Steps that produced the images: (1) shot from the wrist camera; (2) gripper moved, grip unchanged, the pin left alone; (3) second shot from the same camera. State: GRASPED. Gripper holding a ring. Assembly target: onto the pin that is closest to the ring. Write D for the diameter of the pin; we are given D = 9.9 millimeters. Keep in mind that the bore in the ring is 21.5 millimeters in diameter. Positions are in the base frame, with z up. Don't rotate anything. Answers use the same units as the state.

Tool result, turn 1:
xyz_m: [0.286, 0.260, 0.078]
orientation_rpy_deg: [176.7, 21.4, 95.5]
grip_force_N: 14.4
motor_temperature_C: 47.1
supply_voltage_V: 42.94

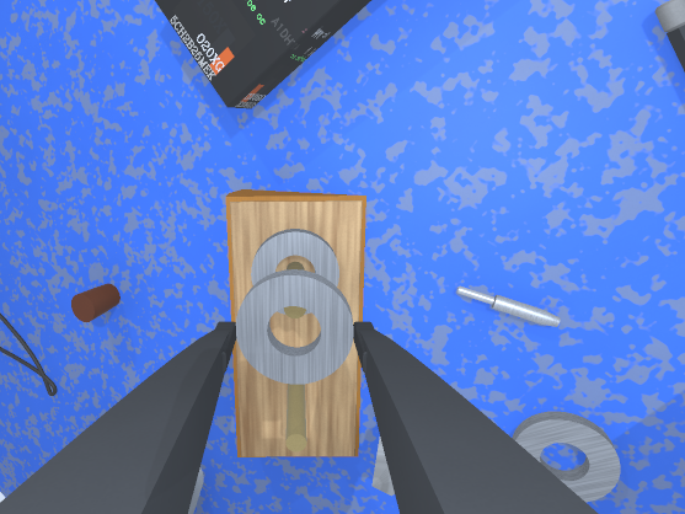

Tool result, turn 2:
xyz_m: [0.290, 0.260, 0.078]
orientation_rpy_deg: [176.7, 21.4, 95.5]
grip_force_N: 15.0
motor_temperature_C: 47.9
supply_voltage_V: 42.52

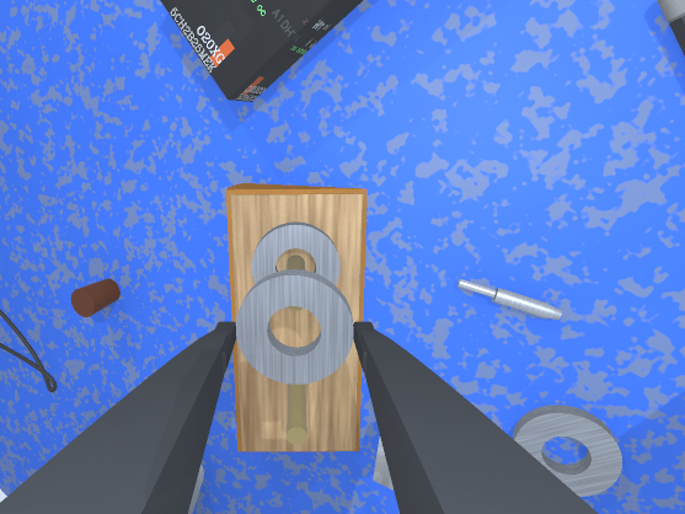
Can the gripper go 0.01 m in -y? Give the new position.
[0.290, 0.250, 0.078]

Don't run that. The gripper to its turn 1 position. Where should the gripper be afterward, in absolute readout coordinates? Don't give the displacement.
[0.286, 0.260, 0.078]
